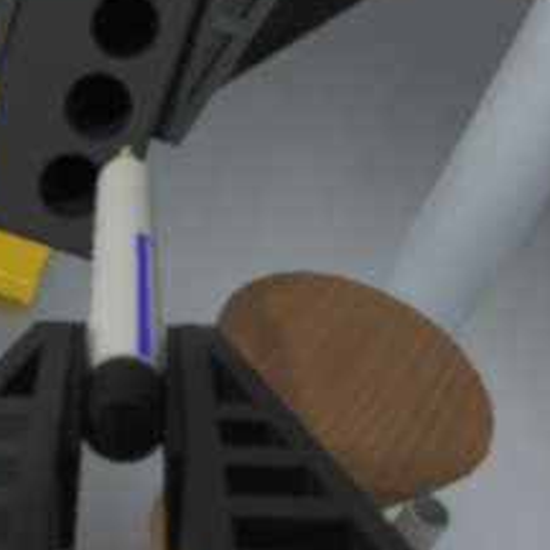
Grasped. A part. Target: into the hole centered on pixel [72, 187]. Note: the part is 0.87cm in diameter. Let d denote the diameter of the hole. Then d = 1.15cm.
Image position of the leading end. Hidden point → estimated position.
x=126, y=149
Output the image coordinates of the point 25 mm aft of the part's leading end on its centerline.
x=126, y=196
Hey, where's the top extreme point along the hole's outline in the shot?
x=72, y=153
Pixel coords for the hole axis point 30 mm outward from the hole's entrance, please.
x=63, y=212
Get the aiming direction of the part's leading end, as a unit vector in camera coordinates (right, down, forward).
[0.06, -0.44, 0.90]
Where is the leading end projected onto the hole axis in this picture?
x=71, y=189
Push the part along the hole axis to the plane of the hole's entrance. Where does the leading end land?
x=126, y=147
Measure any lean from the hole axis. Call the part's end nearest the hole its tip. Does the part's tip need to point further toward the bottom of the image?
Yes
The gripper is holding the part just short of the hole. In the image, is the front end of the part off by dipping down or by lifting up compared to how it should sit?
up
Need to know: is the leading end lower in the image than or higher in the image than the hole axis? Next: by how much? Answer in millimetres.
6.8 mm higher
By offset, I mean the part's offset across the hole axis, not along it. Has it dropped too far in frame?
No
